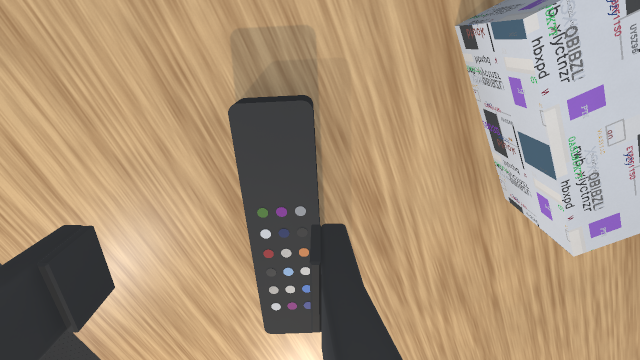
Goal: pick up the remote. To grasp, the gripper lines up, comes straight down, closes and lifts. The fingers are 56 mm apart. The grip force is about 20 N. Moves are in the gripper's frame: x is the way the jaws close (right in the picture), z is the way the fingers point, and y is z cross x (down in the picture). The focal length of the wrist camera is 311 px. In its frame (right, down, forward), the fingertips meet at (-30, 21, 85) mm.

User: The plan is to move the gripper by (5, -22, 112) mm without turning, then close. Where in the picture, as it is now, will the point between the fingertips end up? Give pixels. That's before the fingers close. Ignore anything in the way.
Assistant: (275, 101)

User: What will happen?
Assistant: It's held firmly, and lifts cleanly.

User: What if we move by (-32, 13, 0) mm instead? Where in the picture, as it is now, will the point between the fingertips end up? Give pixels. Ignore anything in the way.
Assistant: (104, 293)
